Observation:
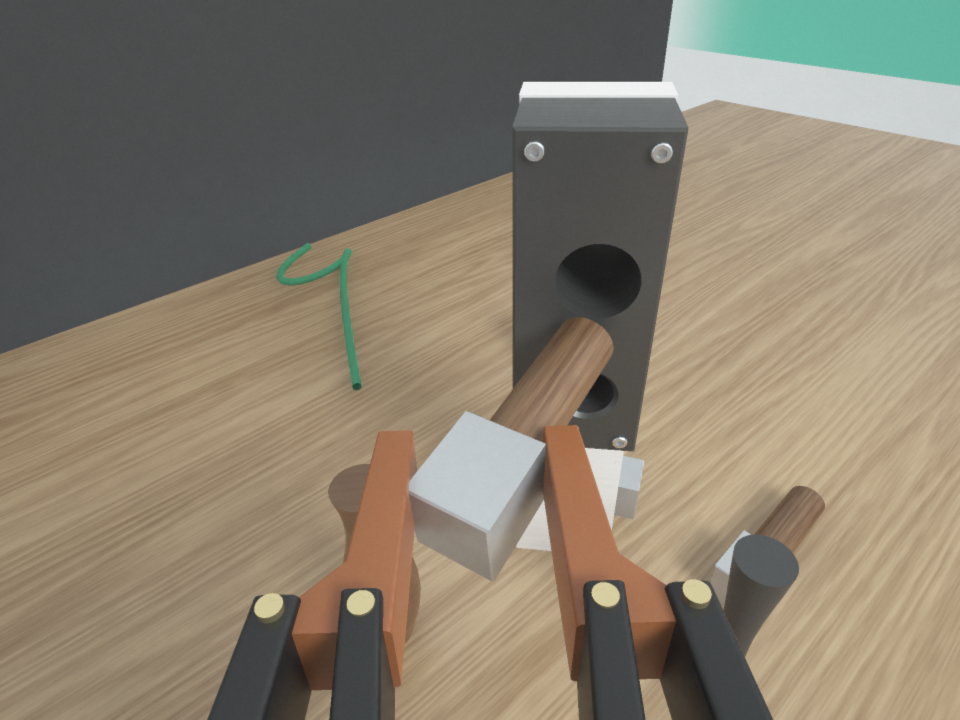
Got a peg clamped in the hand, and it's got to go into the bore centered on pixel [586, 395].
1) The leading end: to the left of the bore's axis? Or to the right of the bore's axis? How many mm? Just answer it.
0.3 mm left
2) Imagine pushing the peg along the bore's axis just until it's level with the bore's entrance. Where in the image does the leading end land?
(585, 330)
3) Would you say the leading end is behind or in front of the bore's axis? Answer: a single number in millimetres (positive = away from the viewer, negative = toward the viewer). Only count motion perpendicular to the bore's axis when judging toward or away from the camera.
-24.8
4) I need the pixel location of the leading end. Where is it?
(585, 341)
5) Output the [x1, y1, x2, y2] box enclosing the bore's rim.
[560, 374, 614, 415]
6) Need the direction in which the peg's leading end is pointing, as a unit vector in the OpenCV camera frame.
[0.52, -0.61, 0.60]
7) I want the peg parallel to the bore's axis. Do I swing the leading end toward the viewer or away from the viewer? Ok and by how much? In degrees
5° away
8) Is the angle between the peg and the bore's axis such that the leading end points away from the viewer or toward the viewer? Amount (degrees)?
5° toward
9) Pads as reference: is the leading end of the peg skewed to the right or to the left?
right
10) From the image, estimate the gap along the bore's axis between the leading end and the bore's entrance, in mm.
5.4
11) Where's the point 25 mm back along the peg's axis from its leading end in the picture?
(546, 397)
